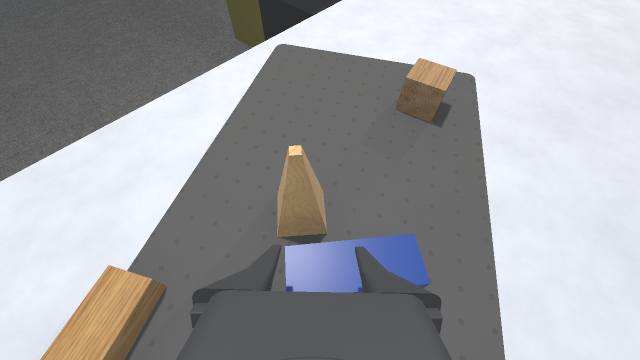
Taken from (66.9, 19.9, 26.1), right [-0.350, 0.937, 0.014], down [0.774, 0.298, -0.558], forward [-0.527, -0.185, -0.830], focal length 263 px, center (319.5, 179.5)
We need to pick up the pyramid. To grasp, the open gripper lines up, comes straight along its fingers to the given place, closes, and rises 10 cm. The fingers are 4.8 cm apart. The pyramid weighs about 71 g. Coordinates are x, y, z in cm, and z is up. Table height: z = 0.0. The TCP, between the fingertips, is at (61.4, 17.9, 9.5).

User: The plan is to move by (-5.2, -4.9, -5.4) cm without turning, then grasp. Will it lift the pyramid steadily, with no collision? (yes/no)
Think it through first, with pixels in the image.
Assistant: Open fingertips: (263, 199) and (313, 200)
Their height above the table: 4.1 cm
Way in: a finger hits the pyramid at (314, 203).
Answer: no

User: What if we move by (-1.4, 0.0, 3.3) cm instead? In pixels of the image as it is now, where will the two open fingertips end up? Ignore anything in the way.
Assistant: (285, 205) and (368, 207)

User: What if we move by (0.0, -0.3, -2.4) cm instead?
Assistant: (280, 256) and (346, 258)
